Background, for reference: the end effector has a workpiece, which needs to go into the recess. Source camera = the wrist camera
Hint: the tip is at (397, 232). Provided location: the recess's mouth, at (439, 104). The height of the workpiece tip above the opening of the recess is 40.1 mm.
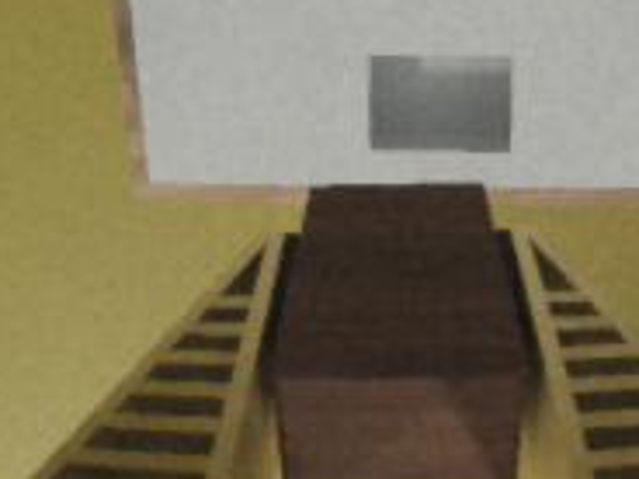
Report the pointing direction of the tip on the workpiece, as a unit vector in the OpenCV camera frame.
[0.08, -0.32, 0.94]
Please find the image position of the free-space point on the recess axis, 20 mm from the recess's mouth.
(435, 142)
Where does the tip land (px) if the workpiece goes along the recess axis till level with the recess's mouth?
(415, 135)
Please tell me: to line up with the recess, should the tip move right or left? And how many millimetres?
right, 3.5 mm
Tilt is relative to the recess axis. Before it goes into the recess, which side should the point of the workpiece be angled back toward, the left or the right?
It should be angled back toward the right.
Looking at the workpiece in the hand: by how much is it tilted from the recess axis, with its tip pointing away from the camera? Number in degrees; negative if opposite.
-0.1
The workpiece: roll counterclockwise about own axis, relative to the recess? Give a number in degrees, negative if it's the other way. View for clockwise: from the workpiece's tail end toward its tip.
0.0
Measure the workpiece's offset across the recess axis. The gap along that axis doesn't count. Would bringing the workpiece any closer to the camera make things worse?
No
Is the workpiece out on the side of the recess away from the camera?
Yes
